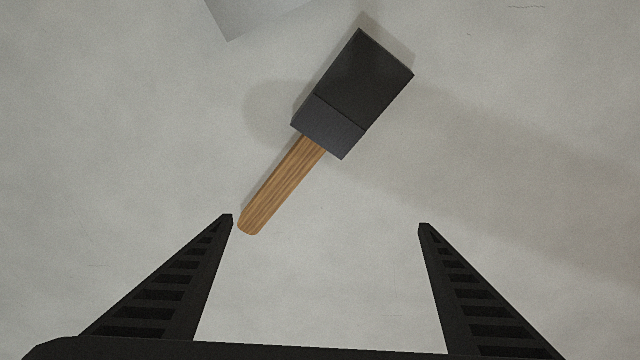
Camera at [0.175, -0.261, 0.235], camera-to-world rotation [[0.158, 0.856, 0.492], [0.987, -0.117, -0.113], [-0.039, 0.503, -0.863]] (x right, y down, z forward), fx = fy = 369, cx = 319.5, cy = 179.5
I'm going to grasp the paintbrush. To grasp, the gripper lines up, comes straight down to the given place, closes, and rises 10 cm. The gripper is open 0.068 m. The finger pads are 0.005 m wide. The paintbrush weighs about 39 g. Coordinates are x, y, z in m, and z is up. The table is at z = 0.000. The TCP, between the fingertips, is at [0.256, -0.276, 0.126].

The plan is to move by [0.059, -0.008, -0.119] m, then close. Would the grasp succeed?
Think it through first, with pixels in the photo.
Open fingertips: [284, 188] and [377, 192]
Their height above the table: 0.007 m
Way in: a finger hits the paintbrush at [283, 189].
Answer: No

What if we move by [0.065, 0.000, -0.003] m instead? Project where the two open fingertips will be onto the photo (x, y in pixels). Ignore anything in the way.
[273, 328] and [420, 335]

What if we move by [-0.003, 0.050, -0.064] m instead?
[358, 127] and [495, 133]

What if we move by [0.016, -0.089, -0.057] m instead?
[111, 198] and [234, 203]

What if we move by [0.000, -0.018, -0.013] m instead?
[196, 205] and [365, 213]

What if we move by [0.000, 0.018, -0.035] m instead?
[292, 169] and [446, 175]

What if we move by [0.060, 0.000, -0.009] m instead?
[272, 310] and [418, 318]
